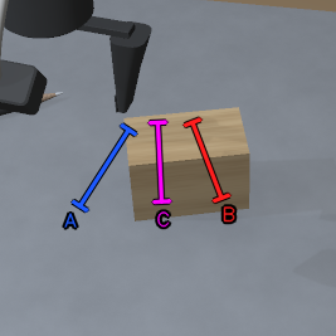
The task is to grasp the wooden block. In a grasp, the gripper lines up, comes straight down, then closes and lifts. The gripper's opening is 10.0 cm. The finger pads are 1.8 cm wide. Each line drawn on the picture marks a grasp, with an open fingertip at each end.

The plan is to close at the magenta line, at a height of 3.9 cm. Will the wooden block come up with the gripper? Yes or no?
Yes
